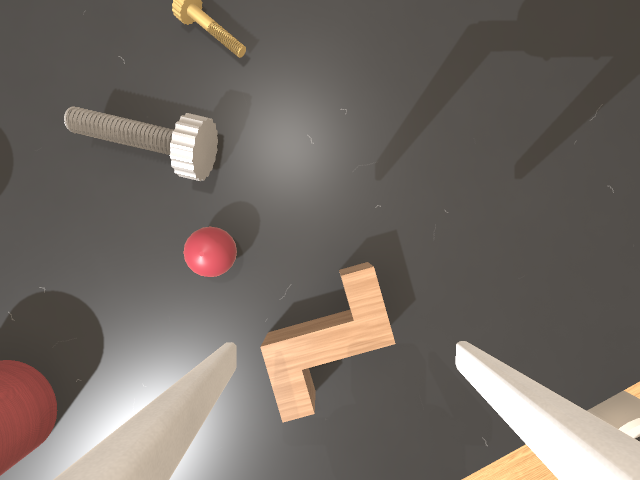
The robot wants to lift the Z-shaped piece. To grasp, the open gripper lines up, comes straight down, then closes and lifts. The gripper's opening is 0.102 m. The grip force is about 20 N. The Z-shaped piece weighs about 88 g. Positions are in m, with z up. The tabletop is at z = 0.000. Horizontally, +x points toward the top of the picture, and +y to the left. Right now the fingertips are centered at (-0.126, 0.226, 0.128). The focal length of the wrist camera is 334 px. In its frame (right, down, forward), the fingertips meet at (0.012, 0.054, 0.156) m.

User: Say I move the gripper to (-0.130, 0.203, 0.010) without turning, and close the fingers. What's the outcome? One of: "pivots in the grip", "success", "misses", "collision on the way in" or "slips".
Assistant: success

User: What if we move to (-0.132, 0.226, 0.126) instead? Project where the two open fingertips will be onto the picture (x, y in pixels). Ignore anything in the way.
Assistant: (238, 366) and (453, 365)

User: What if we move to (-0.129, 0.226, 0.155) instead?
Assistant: (218, 389) and (483, 388)
